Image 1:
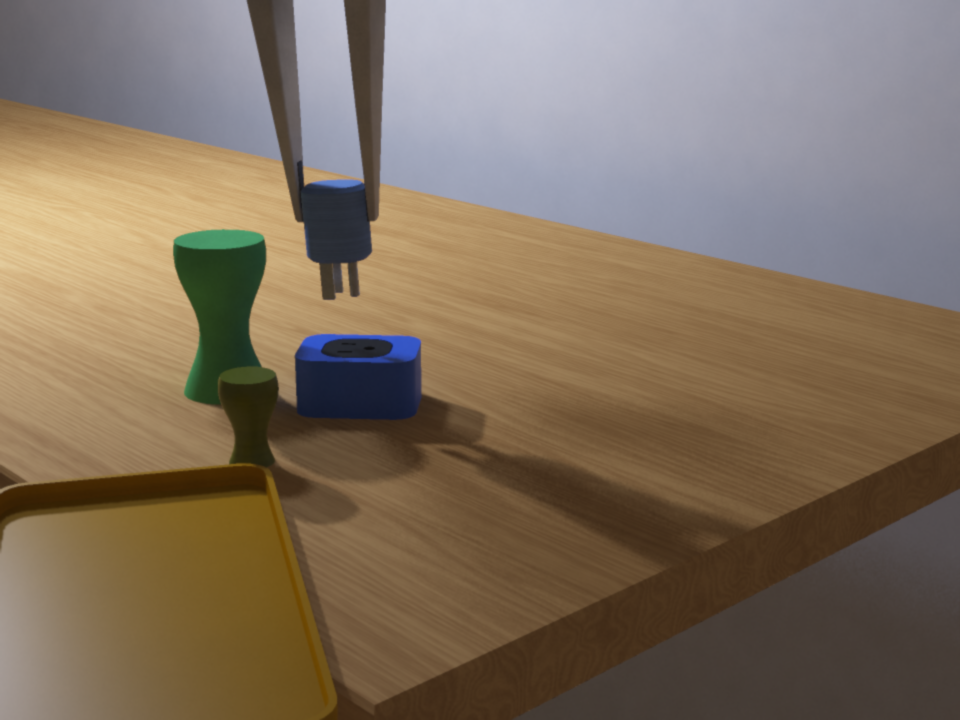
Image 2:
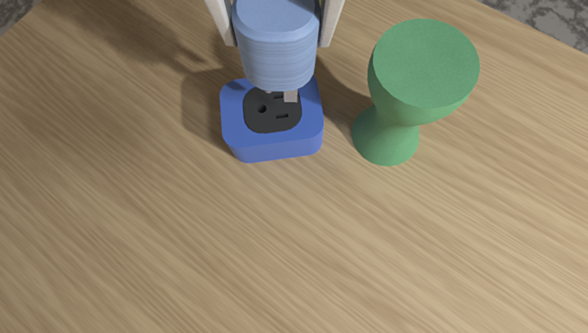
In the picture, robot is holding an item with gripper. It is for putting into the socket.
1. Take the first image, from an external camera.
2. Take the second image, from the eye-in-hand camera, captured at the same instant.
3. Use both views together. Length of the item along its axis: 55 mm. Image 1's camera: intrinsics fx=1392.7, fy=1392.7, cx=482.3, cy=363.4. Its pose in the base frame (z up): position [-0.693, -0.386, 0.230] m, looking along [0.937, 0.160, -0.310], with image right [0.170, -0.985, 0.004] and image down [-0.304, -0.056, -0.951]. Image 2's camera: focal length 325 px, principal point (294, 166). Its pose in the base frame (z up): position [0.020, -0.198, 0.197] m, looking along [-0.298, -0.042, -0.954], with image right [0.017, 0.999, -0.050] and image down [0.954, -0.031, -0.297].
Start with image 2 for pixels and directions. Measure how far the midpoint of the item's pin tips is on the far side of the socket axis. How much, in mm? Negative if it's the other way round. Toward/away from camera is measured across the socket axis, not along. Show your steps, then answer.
Image 2: leading end at (280, 89), socket at (271, 107)
Image 1: leading end at (343, 296), socket at (357, 348)
Let g be the gap along the axis, d the offset away from image 2's camera, and s the offset to the right in image 2
s ≈ 6.4 mm
In image 2 it looks 7.5 mm out along the axis: 0.47 g + 0.88 d - 0.03 s = 7.5
In image 1 it looks 25.2 mm out along the axis: 0.95 g - 0.3 d + 0.02 s = 25.2
Solving: g = 24.9 mm, d = -4.6 mm
Final answer: -4.6
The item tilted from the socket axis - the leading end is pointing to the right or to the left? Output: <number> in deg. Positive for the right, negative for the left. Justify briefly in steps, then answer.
Leading end at (280, 89)
50 mm back along its center line: (276, 14)
If it were straight, that would be at (267, 15)
The difference has a component of 8.3 px to the right
At about 2.83 px/mm, that's 8.3 / 2.83 = 2.9 mm
Its top leans asin(2.9 / 50) = 3° that way, so its leading end points to the left
Final answer: -3
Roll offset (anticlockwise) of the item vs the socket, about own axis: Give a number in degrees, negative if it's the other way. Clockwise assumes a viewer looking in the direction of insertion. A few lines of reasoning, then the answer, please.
Across its leading end, its midline runs from (264, 89) to (296, 89)
Matched to the socket, that would run from (264, 91) to (296, 87)
So it's rolled about 8° clockwise
Final answer: -8
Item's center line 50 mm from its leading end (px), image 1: (334, 193)
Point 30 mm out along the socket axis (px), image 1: (355, 288)
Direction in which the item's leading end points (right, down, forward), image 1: [0.06, 0.95, 0.30]
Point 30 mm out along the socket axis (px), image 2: (264, 78)
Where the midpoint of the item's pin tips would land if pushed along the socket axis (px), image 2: (284, 112)
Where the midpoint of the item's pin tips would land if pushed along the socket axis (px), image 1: (344, 345)
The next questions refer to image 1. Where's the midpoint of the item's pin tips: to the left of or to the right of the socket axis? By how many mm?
Left, 6.0 mm
